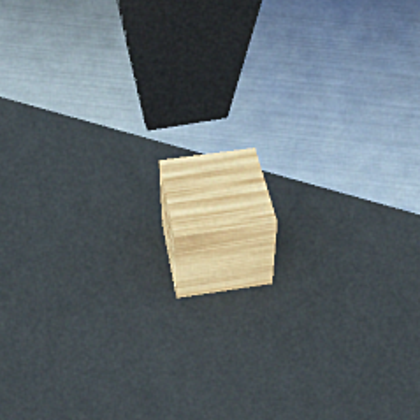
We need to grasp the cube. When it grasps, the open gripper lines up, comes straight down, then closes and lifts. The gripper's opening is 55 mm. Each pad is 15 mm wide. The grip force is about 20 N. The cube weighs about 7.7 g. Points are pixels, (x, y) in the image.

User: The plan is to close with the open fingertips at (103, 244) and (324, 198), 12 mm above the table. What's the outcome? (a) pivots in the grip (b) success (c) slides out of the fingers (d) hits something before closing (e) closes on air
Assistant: b
